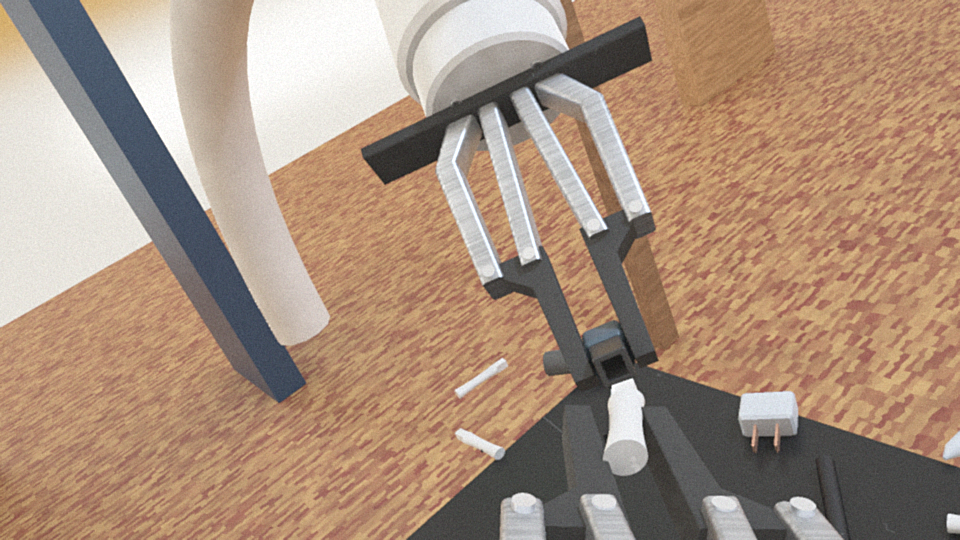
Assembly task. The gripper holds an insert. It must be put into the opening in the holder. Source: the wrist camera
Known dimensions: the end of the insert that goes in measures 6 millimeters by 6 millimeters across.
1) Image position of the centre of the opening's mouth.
(614, 368)

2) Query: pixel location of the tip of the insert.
(626, 391)

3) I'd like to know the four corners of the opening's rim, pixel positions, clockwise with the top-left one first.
(599, 362), (620, 354), (629, 373), (608, 382)

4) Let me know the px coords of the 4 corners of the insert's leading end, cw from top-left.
(612, 385), (632, 378), (640, 398), (620, 405)

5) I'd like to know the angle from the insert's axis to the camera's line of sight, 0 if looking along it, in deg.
16 degrees

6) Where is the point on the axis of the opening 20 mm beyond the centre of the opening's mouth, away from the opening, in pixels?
(623, 393)

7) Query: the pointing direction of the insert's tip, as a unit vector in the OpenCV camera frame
[0.19, -0.13, 0.97]

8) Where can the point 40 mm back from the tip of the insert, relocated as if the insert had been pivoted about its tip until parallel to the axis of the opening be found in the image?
(650, 460)

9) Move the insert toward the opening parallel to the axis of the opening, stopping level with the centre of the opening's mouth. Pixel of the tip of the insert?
(617, 365)

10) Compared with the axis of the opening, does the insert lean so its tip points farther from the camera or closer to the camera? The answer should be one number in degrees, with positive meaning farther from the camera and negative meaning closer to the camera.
8

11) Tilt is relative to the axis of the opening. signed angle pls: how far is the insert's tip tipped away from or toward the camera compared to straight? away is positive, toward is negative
+8°

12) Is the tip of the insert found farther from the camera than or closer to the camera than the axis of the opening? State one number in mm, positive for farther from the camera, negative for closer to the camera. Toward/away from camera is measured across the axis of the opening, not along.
-0.7

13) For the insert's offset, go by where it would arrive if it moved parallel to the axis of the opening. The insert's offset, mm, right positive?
1.0 mm

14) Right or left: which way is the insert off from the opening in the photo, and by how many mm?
Right, 1.0 mm

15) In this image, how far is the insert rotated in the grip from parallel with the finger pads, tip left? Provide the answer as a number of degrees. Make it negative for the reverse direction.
-12

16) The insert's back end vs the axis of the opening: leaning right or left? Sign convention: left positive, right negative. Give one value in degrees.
6

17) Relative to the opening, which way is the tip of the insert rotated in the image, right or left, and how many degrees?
Right, 6 degrees

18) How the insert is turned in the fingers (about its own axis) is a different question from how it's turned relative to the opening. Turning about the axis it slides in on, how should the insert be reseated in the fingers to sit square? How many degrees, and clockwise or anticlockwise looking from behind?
24 degrees clockwise

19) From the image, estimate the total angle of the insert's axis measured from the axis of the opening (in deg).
10 degrees
